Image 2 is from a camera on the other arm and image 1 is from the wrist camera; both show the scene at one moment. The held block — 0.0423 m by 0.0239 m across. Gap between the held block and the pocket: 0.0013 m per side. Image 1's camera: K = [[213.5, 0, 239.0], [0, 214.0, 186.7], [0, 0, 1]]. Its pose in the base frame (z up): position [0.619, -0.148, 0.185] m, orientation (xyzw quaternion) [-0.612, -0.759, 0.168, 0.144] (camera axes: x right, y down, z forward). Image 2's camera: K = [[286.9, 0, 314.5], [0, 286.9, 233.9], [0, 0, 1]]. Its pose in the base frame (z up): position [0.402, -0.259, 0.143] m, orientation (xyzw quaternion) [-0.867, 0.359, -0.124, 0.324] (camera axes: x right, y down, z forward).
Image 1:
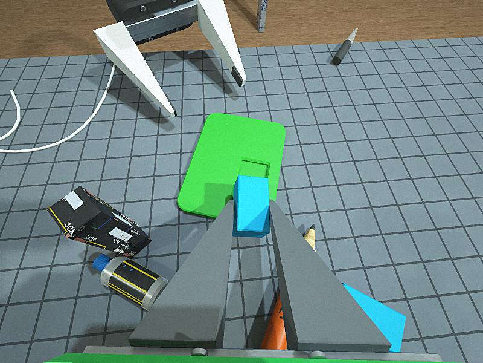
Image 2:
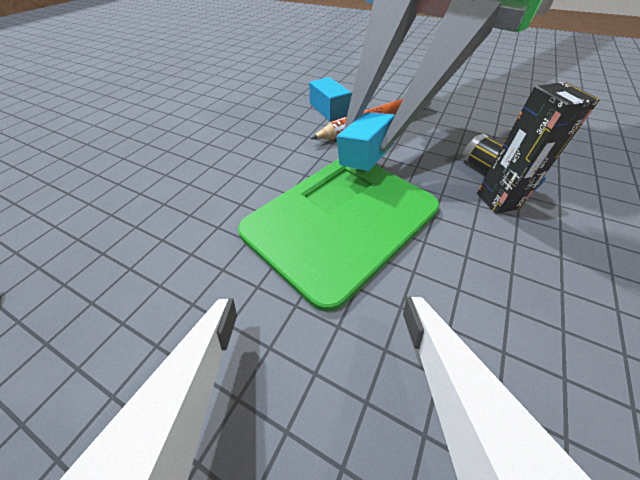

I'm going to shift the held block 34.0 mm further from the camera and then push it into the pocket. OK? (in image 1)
No. Tilt the held block's tail end 10° to the left, pivoting on its leading end. Turn it 11° clockwise, as seen from its tail end. Then make that move, and push it straight in.
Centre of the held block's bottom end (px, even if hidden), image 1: (246, 211)
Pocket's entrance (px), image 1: (250, 180)
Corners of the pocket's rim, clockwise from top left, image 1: (242, 158), (268, 163), (260, 205), (231, 199)
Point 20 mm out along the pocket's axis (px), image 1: (252, 170)
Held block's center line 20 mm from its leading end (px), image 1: (252, 203)
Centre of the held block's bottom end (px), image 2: (367, 155)
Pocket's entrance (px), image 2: (338, 187)
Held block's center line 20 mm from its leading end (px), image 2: (366, 129)
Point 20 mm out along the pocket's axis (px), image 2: (340, 164)
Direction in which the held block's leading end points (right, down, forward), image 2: [0.15, 0.73, 0.67]
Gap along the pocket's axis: 9.8 mm
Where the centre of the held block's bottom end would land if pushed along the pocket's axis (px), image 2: (365, 165)
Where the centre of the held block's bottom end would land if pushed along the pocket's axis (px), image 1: (246, 215)
